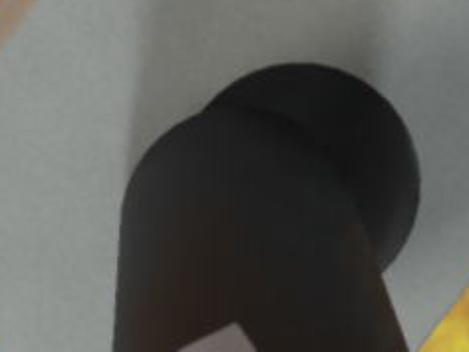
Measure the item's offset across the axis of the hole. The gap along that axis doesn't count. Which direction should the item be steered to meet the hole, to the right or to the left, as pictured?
It should be steered to the right.

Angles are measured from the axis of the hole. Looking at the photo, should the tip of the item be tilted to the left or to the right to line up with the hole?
To the right.

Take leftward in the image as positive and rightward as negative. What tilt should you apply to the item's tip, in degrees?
-2°

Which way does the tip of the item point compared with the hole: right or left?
Left

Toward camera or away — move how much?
3 mm toward the camera.

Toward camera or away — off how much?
3 mm away from the camera.
